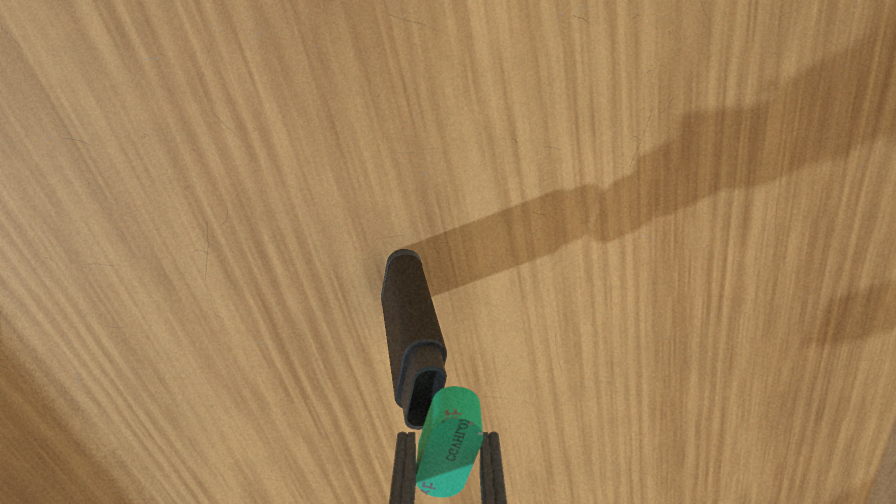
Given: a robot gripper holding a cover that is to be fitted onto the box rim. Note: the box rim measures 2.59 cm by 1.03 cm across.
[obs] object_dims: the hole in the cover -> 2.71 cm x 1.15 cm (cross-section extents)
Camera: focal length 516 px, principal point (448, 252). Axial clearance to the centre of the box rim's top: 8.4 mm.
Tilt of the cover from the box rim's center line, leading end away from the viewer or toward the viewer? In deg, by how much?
away, 5°
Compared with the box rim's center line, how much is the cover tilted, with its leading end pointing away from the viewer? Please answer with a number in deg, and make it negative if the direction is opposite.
5
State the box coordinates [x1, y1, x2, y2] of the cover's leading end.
[418, 385, 479, 461]
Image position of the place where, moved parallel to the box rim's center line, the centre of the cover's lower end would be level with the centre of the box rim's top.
(443, 404)
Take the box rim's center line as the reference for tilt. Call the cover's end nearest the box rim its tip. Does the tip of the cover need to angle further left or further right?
Further left
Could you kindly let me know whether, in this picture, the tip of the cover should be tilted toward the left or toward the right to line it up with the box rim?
The tip should be tilted toward the left.
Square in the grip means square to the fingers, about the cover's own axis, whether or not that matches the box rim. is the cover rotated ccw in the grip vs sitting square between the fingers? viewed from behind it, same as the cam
no
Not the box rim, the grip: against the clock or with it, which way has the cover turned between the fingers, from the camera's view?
with
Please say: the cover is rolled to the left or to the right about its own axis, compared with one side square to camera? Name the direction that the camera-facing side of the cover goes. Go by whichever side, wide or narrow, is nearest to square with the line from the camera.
right
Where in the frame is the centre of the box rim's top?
(425, 399)
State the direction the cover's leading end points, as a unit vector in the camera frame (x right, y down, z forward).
[0.00, -0.41, 0.91]
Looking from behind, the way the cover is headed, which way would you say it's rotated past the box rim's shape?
Clockwise.
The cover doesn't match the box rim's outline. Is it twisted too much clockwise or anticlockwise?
clockwise
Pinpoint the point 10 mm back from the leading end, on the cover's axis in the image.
(448, 449)
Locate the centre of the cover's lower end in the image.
(448, 424)
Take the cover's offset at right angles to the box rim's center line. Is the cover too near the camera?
No
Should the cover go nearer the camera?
Yes
